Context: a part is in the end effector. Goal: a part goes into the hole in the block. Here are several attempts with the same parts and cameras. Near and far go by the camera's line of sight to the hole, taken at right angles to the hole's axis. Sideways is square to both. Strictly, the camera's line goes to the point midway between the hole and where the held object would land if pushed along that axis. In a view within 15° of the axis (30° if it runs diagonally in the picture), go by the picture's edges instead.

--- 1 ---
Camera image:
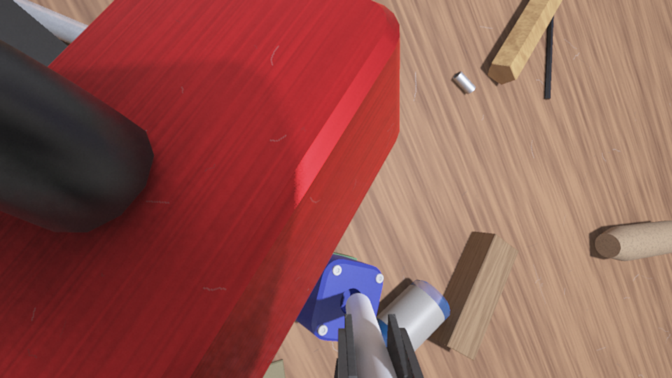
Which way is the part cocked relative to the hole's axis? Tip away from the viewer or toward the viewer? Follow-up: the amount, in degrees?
27° away

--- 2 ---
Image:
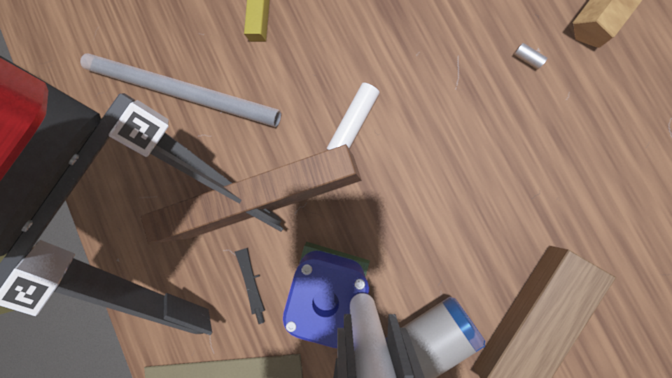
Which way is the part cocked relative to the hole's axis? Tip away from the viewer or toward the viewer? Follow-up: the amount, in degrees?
0°

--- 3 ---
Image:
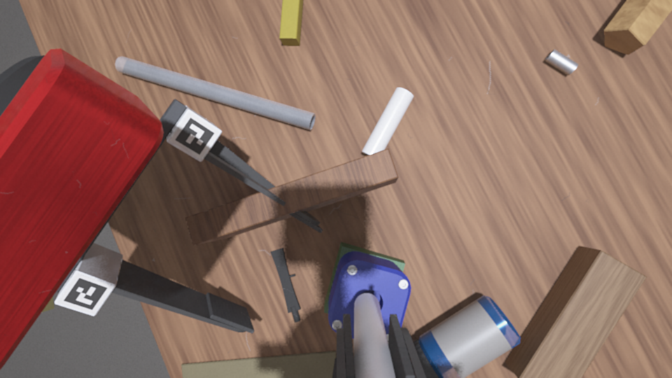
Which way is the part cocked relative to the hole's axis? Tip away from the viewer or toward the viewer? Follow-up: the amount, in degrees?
2° away

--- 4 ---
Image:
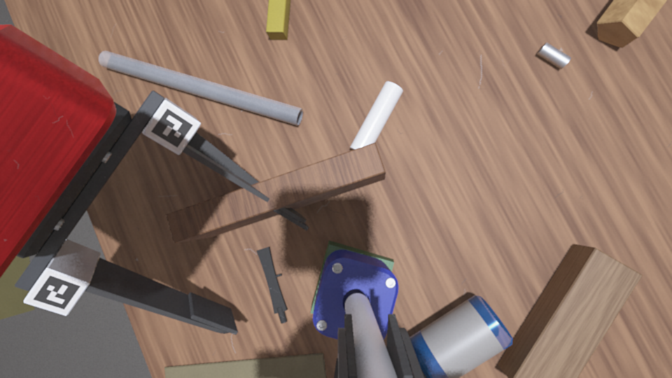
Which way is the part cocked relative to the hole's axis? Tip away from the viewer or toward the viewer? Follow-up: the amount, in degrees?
0°
